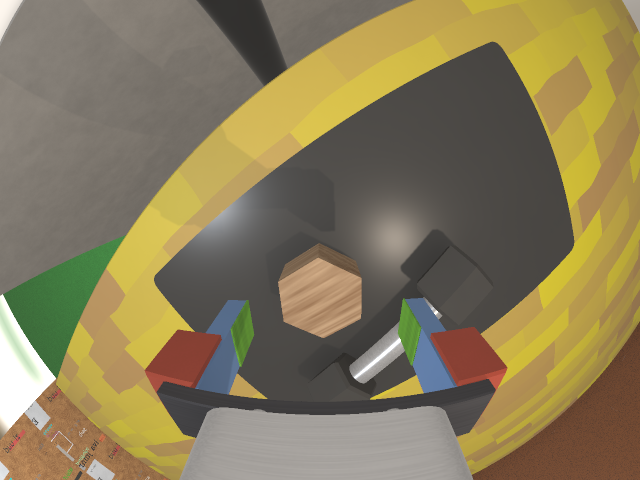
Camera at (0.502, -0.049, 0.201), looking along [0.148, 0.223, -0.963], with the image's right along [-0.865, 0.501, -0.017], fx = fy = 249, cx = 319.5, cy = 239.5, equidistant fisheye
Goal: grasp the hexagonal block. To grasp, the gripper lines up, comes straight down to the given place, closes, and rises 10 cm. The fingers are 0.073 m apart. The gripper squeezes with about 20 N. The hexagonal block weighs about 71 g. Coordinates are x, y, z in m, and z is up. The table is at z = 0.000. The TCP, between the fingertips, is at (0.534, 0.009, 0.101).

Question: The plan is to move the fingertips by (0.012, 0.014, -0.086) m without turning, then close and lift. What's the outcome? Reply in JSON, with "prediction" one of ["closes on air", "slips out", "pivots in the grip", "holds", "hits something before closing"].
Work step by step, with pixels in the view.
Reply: Open fingertips: (277, 279) and (365, 278)
Their height above the table: 0.014 m
Way in: clear.
The fingers overlap it by 0.022 m from their tips.
Width at the pads: 0.061 m
Once gripped, the pads press on it head-on.
Weight: about 71 g
Center of mass: (321, 290), 0.009 m horizontally from the middle of where it's gripped
The pads can hold that.
Answer: {"prediction": "holds"}

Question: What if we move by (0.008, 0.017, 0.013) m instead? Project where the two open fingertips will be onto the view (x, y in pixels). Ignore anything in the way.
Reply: (252, 363) and (403, 362)

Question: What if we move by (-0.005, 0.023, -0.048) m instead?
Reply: (295, 301) and (400, 298)
